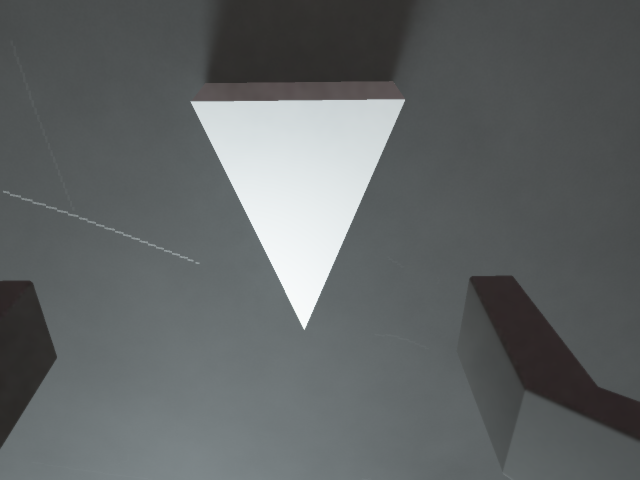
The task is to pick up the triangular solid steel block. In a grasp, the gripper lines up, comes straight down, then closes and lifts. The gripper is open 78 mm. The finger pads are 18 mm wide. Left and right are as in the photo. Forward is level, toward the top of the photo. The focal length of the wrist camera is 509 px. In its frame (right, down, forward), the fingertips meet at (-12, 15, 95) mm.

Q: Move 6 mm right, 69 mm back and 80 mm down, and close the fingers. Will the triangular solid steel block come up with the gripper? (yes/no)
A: no
